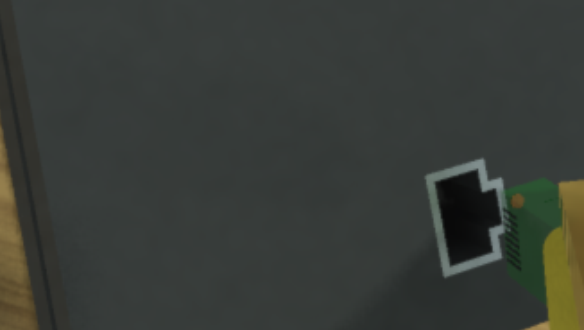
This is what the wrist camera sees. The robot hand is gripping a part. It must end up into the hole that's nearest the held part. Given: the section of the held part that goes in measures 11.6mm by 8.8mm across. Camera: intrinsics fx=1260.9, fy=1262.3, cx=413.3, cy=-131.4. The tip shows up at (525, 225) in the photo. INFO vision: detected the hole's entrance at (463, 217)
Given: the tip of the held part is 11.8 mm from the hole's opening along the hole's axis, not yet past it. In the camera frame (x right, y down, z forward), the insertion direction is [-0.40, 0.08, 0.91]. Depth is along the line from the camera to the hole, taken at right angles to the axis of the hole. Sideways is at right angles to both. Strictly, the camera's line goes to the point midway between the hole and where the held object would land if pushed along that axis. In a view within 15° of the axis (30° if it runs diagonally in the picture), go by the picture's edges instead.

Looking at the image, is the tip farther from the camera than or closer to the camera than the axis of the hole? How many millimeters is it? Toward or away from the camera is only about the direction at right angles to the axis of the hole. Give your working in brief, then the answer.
Tip at (525, 225), hole at (463, 217)
Gap along the axis ≈ 11.8 mm
Pushed straight in, it lands at (483, 210)
Its miss has a component of 16.7 px farther from the camera
Scale that way ≈ 6.43 px/mm
Offset = 16.7 / 6.43 = 2.6 mm
So: Farther, 2.6 mm

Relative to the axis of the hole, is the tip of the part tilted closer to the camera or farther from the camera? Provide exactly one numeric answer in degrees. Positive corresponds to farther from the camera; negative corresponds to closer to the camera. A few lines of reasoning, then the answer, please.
Tip at (525, 225)
10 mm back along its center line: (567, 255)
If it were straight, that would be at (564, 239)
The difference has a component of 8.3 px farther from the camera
At about 7.0 px/mm, that's 8.3 / 7.0 = 1.2 mm
Its back end leans asin(1.2 / 10) = 7° that way, so its tip points closer to the camera
So: -7

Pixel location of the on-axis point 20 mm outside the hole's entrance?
(535, 245)

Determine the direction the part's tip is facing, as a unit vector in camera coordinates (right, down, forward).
[-0.44, -0.12, 0.89]

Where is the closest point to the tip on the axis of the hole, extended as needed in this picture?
(503, 232)
